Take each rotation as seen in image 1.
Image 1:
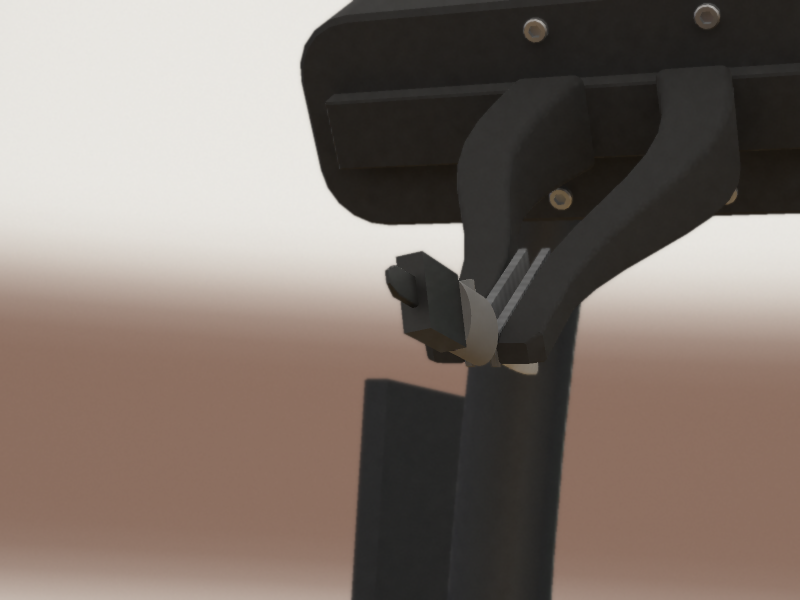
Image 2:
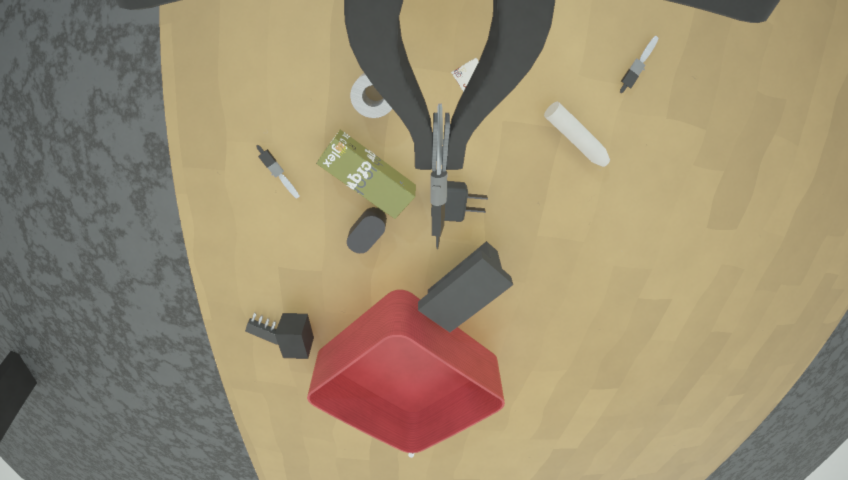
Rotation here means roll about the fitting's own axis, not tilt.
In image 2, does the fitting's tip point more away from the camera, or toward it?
Away
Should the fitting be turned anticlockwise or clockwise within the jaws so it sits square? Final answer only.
Clockwise
